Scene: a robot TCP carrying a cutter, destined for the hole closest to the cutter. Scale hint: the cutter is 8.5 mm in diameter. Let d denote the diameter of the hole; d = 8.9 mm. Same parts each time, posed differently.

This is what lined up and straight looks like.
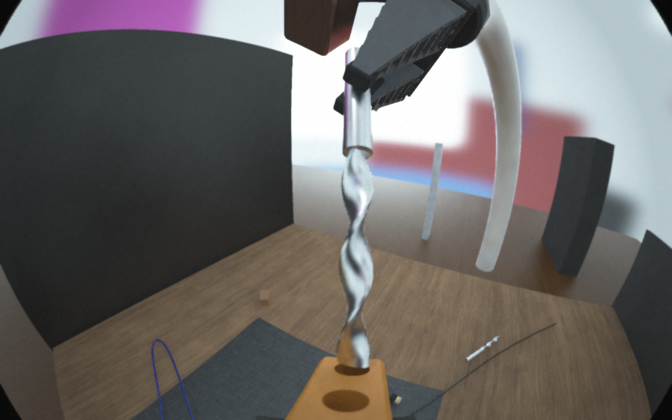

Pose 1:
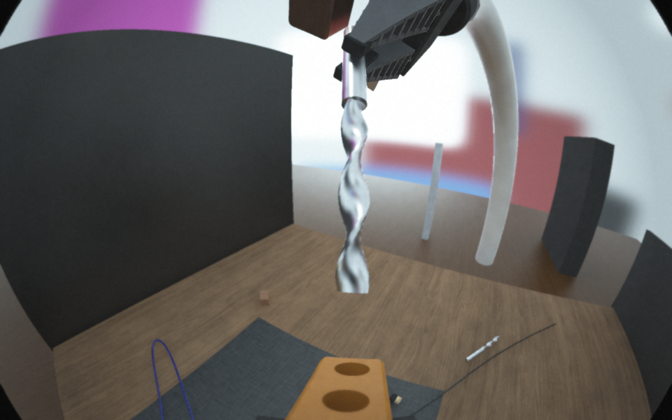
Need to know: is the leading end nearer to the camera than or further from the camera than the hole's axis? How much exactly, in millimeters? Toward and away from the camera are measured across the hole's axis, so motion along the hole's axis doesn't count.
Further, 1.6 mm
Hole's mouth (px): (352, 368)
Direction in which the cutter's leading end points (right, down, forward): [-0.03, 0.97, -0.25]
